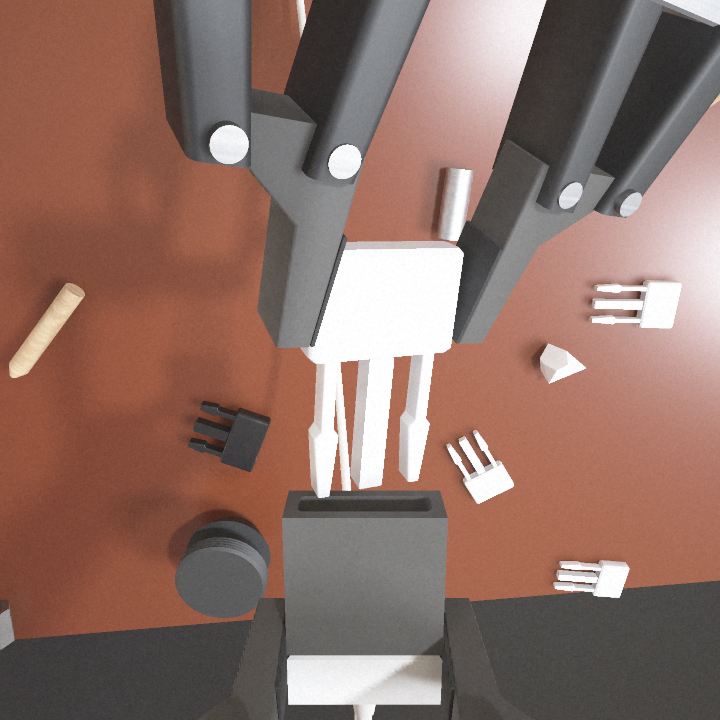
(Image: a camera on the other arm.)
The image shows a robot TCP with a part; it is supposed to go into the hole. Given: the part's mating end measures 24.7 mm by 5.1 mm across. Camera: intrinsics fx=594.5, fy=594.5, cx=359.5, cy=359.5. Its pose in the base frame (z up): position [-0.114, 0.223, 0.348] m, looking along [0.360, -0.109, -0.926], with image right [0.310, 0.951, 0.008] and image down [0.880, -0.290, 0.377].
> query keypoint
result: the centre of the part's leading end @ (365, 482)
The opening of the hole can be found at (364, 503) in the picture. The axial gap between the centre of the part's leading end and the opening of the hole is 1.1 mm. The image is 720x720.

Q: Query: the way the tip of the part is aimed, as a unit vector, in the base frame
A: [0.93, -0.38, -0.01]

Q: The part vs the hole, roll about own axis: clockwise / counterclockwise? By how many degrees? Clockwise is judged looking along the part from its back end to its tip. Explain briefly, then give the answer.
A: Across its tip, its midline runs from (314, 491) to (413, 473)
Matched to the hole, that would run from (311, 478) to (418, 485)
So it's rolled about 22° counterclockwise
Answer: counterclockwise, 22°

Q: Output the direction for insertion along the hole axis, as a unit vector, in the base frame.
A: [0.94, -0.31, 0.14]

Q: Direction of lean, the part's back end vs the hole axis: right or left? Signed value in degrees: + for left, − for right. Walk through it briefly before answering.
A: Tip at (365, 482)
30 mm back along its center line: (377, 347)
If it were straight, that would be at (365, 340)
The difference has a component of 11.2 px right
At about 5.23 px/mm, that's 11.2 / 5.23 = 2.1 mm
Its back end leans asin(2.1 / 30) = 4° that way, so its tip points left
Answer: -4

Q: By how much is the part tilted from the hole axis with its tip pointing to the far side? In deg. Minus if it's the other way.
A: 9

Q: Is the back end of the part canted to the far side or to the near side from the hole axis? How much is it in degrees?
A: near side, 9°

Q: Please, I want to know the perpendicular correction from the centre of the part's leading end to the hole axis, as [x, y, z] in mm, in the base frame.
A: [-1.0, 0.0, 7.1]

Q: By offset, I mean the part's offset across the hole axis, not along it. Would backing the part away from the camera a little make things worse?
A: Yes

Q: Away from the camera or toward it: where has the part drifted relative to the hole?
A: Away from it

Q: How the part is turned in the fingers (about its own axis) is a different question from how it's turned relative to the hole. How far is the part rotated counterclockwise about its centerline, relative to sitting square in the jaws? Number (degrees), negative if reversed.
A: -6

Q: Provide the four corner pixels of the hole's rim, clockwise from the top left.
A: (299, 495), (429, 495), (432, 511), (296, 511)

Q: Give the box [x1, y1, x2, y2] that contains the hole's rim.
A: [296, 495, 432, 511]

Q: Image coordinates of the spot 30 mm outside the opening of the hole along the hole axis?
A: (365, 354)

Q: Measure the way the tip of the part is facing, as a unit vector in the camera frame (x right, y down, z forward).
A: [-0.07, 0.92, 0.38]

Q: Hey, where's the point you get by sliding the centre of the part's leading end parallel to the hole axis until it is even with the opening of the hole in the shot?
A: (365, 487)

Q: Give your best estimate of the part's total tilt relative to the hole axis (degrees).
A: 10°
